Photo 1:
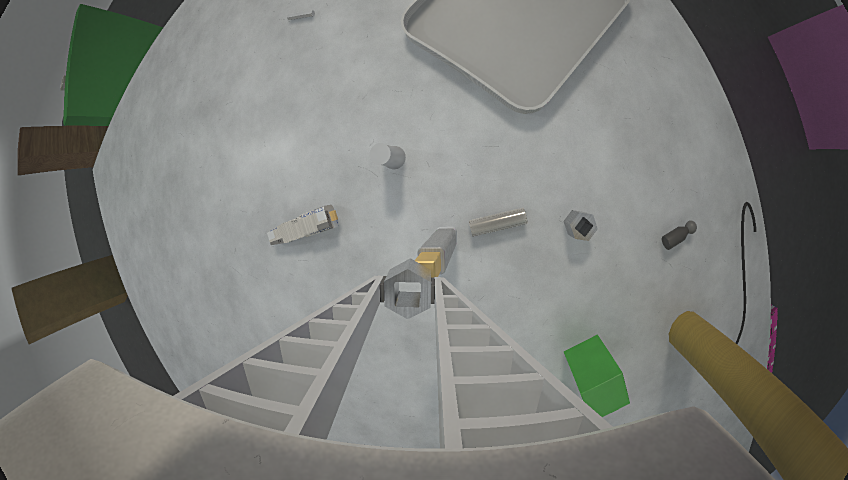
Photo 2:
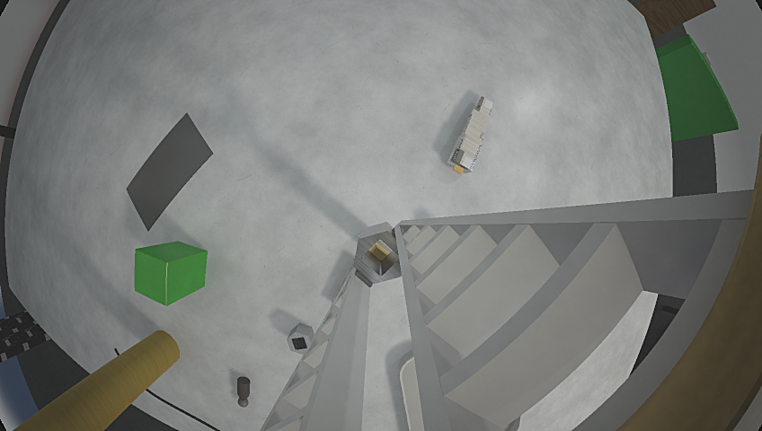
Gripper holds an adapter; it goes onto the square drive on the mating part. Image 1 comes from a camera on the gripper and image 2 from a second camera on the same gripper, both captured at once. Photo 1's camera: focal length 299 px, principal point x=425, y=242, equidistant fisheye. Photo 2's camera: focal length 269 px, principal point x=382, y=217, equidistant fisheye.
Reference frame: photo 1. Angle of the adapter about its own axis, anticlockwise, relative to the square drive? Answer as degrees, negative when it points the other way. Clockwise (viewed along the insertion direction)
-3.8
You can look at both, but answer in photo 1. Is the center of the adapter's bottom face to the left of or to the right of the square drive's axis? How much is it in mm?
left, 7.6 mm
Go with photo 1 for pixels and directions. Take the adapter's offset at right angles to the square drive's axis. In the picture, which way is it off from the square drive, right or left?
left
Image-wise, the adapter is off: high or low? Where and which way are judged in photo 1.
Low
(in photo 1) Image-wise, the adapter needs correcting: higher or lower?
Higher
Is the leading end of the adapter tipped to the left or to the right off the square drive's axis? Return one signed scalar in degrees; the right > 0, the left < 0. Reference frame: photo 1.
-9.8
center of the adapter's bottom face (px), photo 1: x=410, y=280
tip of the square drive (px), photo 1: x=424, y=272
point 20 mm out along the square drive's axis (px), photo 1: x=416, y=283
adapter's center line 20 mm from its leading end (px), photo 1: x=407, y=292
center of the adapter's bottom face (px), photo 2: x=380, y=245
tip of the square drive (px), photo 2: x=377, y=260
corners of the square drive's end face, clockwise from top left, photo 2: x=376, y=246, x=391, y=258, x=379, y=274, x=363, y=262
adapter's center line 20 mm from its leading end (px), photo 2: x=380, y=256
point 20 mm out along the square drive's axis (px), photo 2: x=381, y=268
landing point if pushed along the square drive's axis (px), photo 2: x=380, y=244
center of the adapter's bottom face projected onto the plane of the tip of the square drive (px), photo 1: x=411, y=279
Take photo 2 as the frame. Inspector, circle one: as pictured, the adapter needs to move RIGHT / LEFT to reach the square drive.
Left
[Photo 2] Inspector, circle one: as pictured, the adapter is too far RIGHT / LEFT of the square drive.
Right
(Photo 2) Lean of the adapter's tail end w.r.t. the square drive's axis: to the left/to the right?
left
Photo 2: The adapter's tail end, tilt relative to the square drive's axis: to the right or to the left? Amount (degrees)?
left, 5.6°
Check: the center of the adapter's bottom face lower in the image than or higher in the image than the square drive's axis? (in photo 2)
higher
